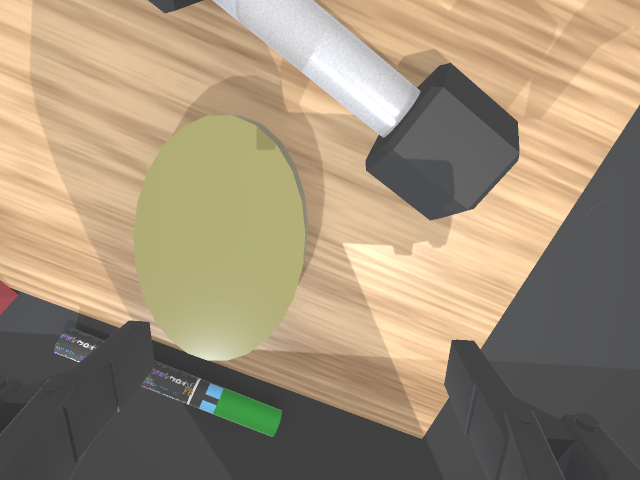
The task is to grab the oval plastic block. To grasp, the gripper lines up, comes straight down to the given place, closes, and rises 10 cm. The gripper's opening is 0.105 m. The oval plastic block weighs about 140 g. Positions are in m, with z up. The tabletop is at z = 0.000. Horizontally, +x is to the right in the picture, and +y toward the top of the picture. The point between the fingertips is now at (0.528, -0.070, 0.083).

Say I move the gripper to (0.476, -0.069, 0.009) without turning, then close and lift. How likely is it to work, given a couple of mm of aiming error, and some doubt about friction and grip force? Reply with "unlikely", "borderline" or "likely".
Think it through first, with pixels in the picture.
Open fingertips: (124, 264) and (313, 274)
Their height above the table: 0.009 m
Way in: clear.
The fingers overlap it by 0.008 m from their tips.
Width at the pads: 0.089 m
Once gripped, the pads press on it head-on.
Weight: about 140 g
Center of mass: (222, 246), 0.013 m horizontally from the middle of where it's gripped
The pads can hold that.
Answer: likely

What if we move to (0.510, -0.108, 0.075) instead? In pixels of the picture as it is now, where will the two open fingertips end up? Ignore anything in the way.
(130, 412) and (385, 429)

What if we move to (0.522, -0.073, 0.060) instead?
(166, 318) and (416, 332)

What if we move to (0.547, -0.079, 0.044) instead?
(235, 314) and (462, 327)

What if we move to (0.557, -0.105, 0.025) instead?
(266, 339) and (465, 351)

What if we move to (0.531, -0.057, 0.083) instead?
(154, 313) and (458, 331)

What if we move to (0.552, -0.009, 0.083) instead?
(201, 175) and (551, 190)

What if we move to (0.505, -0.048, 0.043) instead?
(136, 249) and (371, 262)
